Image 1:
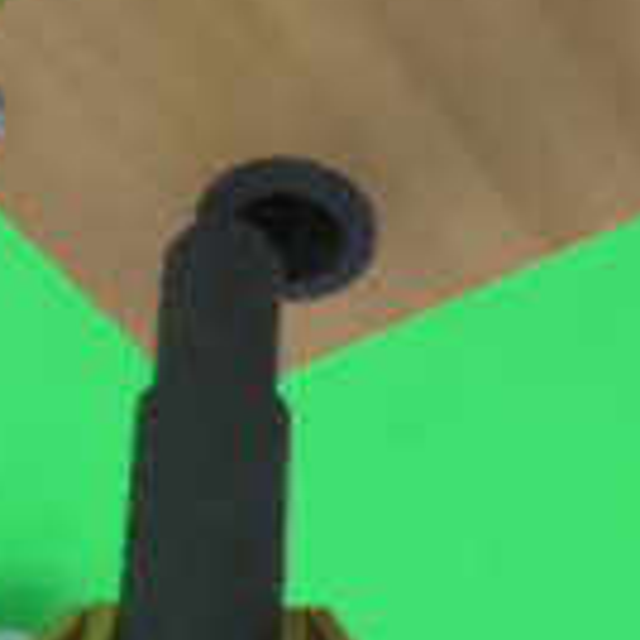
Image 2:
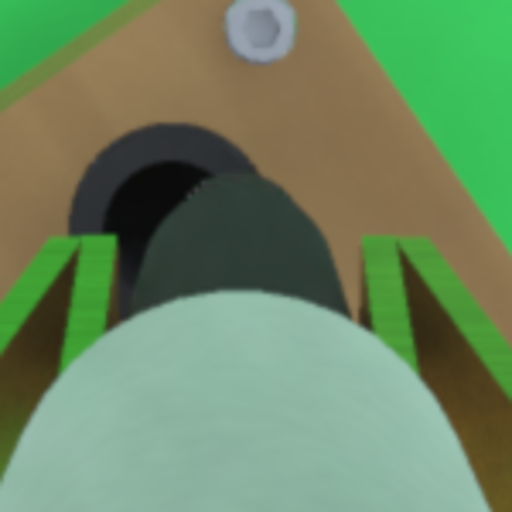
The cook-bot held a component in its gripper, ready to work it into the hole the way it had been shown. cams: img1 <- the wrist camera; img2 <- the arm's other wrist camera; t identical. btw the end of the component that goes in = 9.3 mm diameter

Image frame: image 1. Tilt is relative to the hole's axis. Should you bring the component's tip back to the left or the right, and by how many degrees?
The right, 2°
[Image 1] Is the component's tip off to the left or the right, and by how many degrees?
The left, 2°
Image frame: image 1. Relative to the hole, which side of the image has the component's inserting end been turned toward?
Left
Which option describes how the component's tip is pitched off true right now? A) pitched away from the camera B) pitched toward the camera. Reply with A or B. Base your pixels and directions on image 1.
B
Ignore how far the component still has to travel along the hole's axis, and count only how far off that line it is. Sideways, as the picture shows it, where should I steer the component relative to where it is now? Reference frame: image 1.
Further right
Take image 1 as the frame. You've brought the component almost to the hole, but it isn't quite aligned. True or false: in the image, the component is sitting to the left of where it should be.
True
